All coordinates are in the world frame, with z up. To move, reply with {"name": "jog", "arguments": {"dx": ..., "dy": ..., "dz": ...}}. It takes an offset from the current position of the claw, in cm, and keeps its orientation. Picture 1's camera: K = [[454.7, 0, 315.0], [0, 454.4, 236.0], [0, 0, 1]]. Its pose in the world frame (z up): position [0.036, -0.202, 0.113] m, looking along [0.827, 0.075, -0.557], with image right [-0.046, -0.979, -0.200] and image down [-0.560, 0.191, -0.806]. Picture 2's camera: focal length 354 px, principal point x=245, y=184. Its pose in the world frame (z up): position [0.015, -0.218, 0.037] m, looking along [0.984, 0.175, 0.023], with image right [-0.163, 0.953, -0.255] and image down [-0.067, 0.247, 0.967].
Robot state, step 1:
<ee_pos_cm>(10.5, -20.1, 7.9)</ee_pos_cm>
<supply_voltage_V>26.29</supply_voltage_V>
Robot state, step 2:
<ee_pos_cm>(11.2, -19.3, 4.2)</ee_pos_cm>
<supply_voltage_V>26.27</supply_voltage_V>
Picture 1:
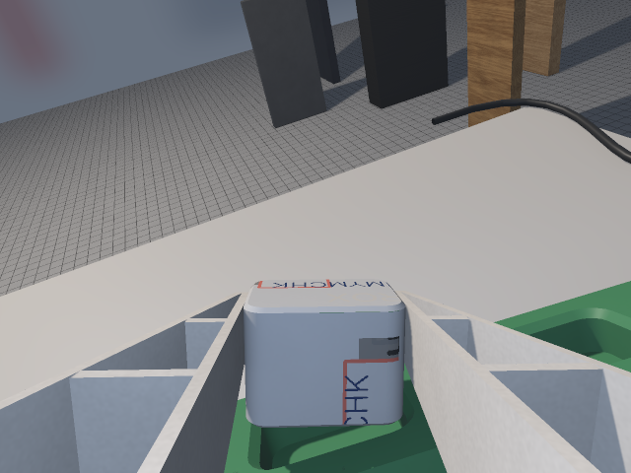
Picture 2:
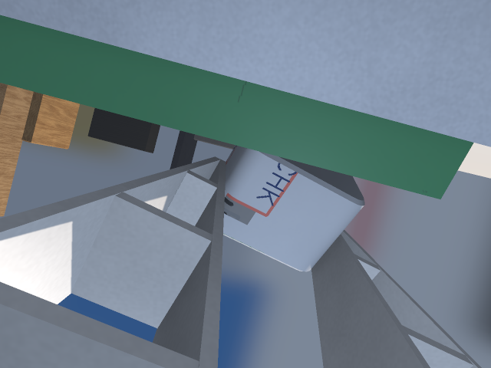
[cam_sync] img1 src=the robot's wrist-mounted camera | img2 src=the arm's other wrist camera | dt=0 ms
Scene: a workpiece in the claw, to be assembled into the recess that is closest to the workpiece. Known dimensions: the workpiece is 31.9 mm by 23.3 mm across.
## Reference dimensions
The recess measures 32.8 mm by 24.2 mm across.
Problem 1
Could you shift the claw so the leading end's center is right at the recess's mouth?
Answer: {"name": "jog", "arguments": {"dx": 0.1, "dy": 0.0, "dz": -0.7}}
